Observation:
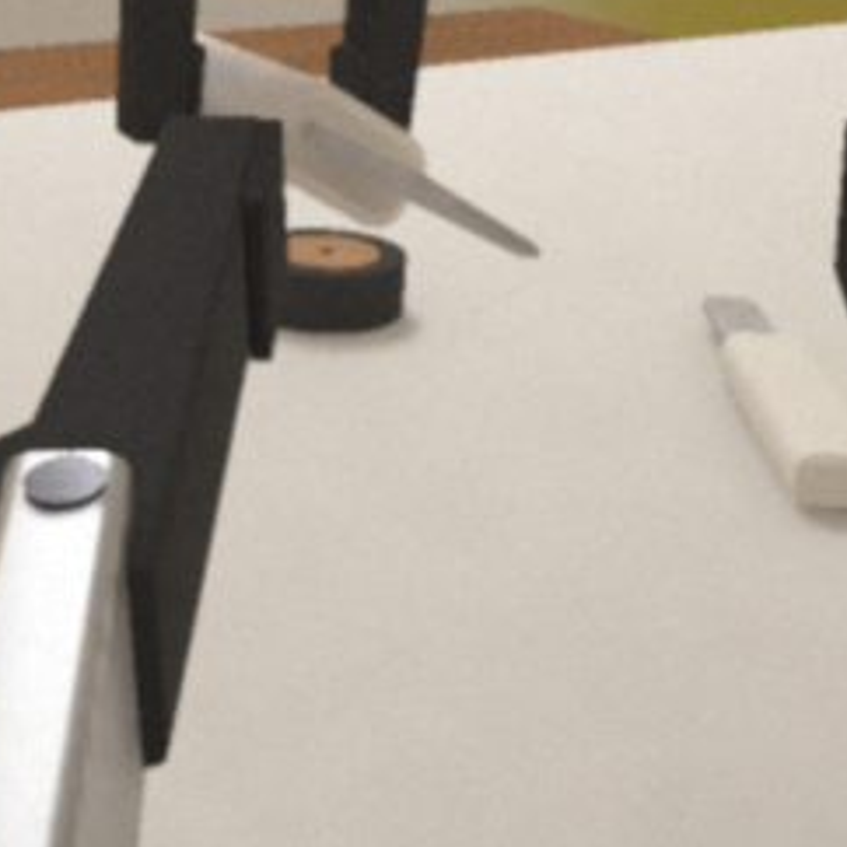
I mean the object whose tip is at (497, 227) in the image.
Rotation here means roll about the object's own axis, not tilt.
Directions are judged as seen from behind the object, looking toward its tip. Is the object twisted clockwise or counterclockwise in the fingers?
counterclockwise
